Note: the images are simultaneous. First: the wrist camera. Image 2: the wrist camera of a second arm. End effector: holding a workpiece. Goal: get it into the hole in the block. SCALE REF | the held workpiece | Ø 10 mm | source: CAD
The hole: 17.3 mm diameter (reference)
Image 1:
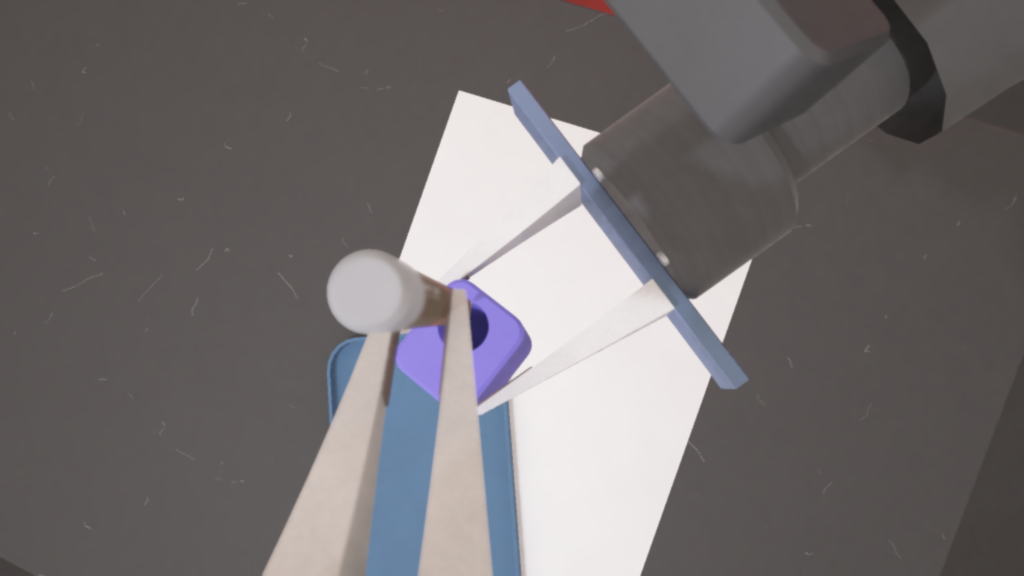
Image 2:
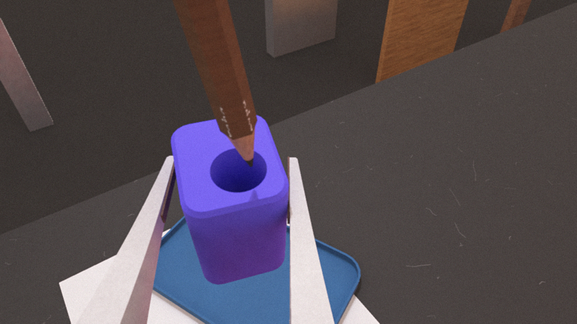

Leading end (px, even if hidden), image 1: [460, 308]
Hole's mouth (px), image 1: [463, 326]
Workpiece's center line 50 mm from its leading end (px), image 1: [446, 306]
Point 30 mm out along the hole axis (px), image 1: [447, 314]
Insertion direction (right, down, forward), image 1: [0.09, 0.17, 0.98]
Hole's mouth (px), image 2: [238, 169]
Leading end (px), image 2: [251, 165]
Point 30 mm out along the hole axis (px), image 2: [230, 93]
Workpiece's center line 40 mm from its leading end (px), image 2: [215, 47]
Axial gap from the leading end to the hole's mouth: 5.6 mm
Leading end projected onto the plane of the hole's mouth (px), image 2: [251, 177]
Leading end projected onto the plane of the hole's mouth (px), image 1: [463, 311]
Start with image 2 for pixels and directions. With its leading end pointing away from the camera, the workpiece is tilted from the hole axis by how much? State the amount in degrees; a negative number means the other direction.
-1.3
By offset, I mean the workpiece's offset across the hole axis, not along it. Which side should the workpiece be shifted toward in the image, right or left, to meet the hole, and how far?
Left, 3.7 mm
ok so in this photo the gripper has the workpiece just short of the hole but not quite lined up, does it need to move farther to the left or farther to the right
farther to the left
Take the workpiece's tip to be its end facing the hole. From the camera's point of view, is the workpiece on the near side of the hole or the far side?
The near side.
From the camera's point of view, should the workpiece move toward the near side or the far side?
Toward the far side.
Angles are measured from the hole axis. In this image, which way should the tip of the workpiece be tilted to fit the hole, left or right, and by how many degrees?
Left, 8.5 degrees
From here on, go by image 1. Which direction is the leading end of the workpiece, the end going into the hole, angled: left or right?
left
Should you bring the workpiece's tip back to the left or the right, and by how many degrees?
The right, 4.8°
